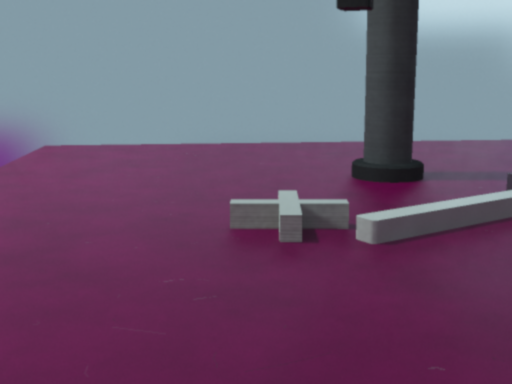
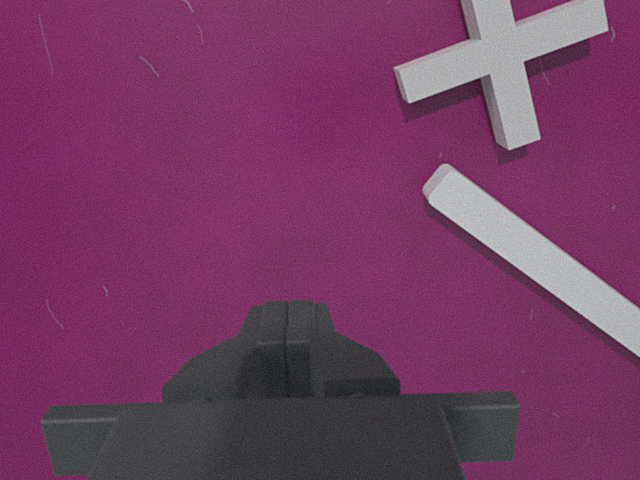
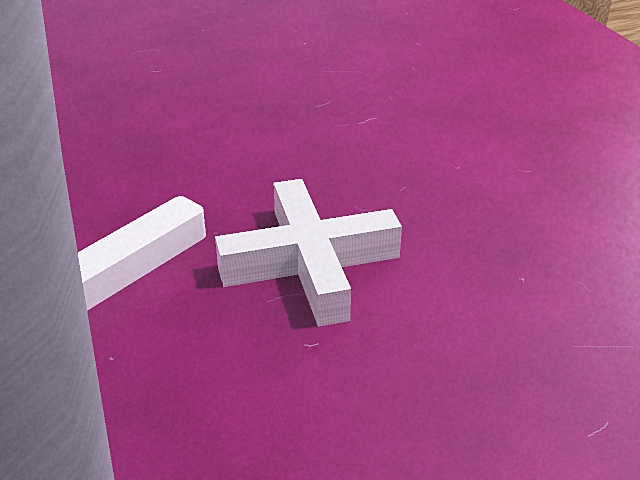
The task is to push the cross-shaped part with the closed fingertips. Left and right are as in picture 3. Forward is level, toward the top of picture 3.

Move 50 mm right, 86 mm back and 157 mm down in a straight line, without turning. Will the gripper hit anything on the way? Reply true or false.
true
